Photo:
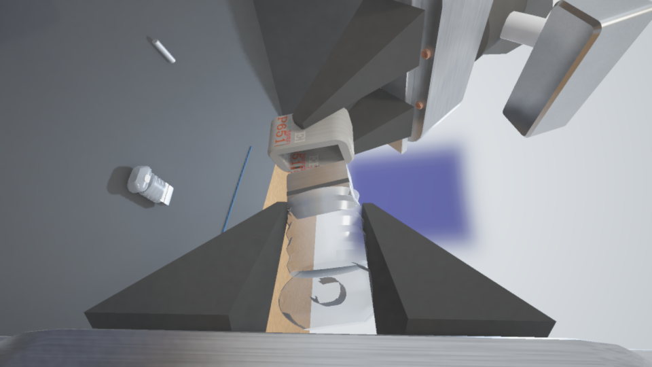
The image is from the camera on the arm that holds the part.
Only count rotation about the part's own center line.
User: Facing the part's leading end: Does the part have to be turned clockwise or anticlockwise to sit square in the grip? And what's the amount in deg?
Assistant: Anticlockwise, 15°
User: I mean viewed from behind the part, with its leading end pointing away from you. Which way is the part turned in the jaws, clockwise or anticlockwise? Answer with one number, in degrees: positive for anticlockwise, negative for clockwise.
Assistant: 15
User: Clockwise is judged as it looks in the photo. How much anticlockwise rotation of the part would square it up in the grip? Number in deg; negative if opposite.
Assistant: -15
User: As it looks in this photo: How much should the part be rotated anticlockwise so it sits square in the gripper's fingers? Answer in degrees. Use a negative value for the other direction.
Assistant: -15
